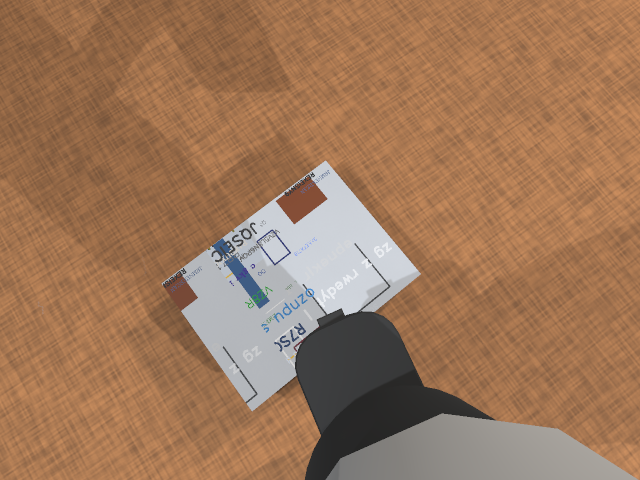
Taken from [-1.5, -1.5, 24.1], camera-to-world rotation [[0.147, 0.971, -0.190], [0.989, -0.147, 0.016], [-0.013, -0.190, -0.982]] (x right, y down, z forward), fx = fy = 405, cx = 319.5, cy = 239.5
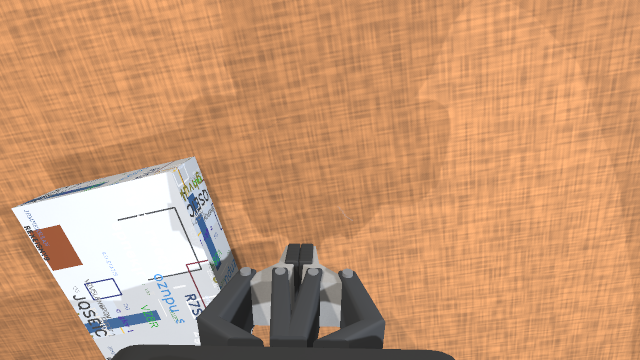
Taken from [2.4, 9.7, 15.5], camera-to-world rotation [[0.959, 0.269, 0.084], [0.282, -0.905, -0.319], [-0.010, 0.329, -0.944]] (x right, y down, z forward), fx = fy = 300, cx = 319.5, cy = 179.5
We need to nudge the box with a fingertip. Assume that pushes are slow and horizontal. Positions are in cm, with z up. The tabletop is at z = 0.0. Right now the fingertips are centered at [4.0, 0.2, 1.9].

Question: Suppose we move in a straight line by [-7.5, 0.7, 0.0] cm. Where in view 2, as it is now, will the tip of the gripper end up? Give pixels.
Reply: [161, 217]

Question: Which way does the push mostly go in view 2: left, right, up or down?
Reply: left

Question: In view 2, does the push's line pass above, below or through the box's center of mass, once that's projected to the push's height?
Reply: Above it

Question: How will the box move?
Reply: It slides, and turns counterclockwise by about 25° (seen from above).
